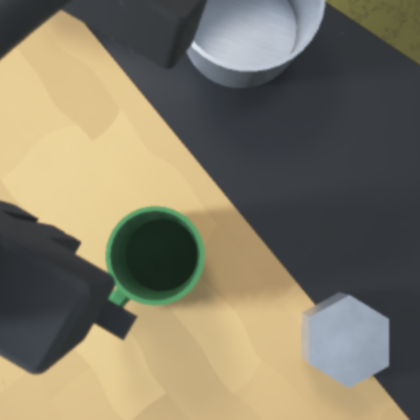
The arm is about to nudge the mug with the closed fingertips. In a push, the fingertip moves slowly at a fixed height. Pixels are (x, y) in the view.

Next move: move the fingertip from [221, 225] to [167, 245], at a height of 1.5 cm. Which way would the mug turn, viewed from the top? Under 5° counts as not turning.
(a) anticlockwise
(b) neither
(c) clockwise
a
